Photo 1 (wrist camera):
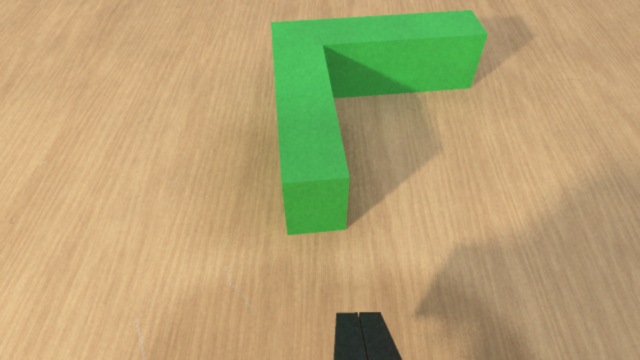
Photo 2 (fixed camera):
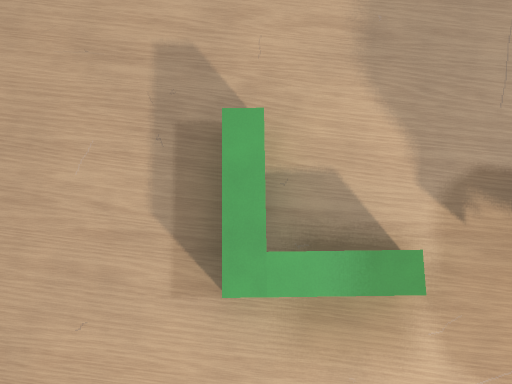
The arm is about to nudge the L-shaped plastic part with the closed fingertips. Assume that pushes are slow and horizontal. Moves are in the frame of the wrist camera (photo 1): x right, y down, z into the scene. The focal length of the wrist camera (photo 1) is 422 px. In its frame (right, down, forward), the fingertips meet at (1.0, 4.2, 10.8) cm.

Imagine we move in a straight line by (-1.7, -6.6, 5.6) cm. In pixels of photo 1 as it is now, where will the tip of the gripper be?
(302, 117)

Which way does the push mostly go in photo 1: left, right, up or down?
up

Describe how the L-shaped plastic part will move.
It slides, and turns clockwise by about 10° (seen from above).
